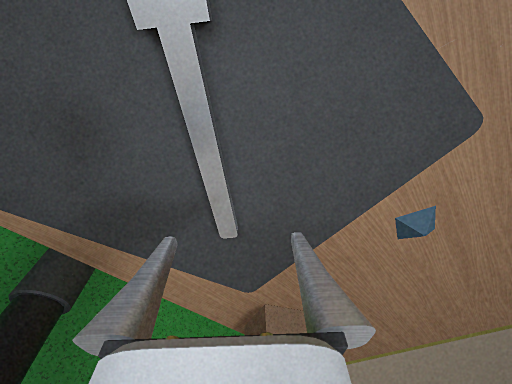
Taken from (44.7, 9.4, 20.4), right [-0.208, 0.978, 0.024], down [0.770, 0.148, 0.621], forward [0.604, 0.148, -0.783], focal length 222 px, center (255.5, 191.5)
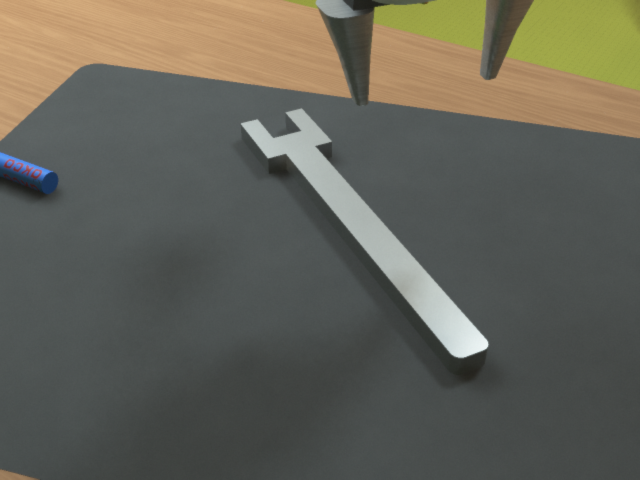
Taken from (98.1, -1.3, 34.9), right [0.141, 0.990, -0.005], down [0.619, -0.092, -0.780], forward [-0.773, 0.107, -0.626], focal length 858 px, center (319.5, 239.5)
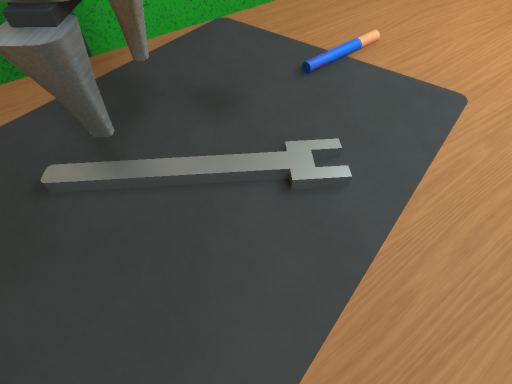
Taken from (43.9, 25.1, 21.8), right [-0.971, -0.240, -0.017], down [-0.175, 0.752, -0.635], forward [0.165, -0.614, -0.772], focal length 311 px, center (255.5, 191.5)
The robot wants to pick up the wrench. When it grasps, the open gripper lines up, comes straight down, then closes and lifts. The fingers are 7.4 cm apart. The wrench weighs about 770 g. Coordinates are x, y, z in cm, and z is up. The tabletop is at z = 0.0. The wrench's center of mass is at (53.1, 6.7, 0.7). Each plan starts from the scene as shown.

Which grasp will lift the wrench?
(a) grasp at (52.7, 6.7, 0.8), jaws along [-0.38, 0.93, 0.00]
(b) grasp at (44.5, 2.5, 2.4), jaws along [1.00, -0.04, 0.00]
(a)

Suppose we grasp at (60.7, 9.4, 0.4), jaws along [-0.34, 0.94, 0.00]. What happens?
It swings in the fingers, since they grip too far from its center of mass.

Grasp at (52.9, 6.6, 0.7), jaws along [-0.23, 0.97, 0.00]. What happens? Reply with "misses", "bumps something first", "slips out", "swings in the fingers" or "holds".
holds

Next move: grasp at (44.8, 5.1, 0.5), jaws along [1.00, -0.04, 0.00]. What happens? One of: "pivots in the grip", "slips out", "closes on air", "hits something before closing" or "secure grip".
hits something before closing

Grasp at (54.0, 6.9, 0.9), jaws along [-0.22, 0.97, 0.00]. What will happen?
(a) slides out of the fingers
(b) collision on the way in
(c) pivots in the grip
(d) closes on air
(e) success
e

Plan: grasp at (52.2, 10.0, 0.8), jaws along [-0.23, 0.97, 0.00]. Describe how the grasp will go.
A finger hits the wrench on the way in.
